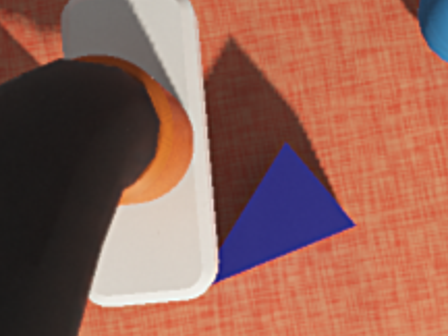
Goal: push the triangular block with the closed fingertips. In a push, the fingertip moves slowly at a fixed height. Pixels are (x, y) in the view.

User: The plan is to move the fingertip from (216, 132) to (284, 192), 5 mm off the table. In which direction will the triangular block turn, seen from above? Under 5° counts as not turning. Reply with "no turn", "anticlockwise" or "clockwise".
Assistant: clockwise
